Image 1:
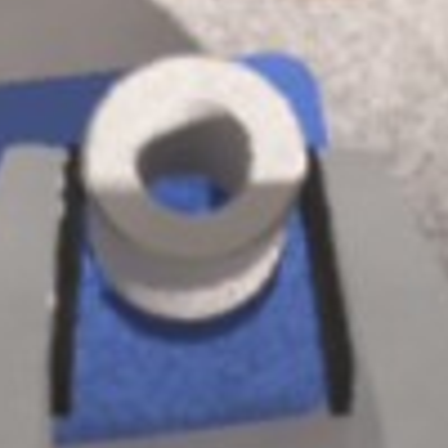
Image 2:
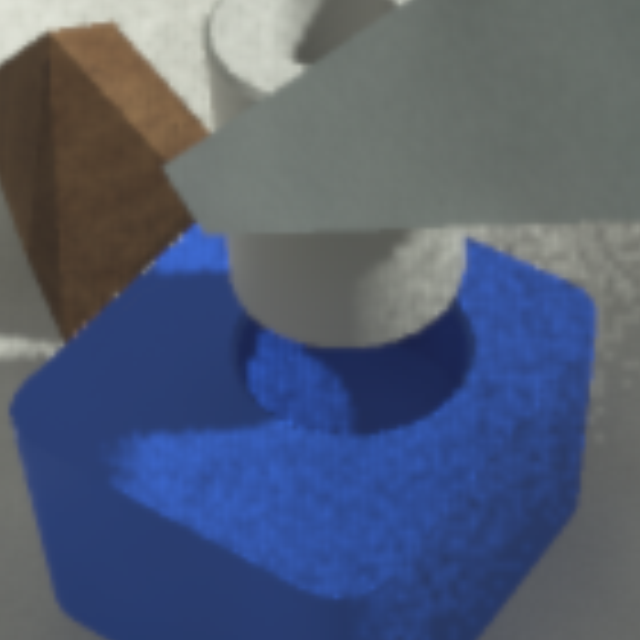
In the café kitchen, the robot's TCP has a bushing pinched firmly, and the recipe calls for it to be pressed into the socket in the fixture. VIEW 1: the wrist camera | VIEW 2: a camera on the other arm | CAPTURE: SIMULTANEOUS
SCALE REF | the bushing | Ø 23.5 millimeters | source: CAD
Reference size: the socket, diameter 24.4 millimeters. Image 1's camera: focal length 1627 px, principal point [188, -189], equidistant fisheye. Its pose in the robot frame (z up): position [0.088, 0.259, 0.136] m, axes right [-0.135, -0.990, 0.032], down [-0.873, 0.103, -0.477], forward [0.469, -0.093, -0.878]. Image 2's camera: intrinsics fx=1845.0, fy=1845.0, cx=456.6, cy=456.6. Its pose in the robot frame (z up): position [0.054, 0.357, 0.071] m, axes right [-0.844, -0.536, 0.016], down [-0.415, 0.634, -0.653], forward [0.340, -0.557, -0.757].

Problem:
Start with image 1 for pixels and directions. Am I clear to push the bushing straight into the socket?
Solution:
Yes. It's lined up and straight, so slide it straight in.
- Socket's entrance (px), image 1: [183, 247]
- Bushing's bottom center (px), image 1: [185, 224]
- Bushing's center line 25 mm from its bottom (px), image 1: [192, 166]
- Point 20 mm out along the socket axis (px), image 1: [188, 209]
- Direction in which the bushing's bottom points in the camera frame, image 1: [-0.03, 0.48, 0.88]
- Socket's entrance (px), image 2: [352, 344]
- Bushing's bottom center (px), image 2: [347, 264]
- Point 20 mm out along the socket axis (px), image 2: [347, 201]
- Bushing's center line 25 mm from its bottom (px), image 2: [337, 63]
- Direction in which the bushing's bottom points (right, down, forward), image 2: [-0.01, 0.65, 0.76]
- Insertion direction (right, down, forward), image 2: [-0.02, 0.65, 0.76]
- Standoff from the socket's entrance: 11.3 mm
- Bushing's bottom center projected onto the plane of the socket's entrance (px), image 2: [350, 343]
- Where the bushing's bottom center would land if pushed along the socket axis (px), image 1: [183, 245]
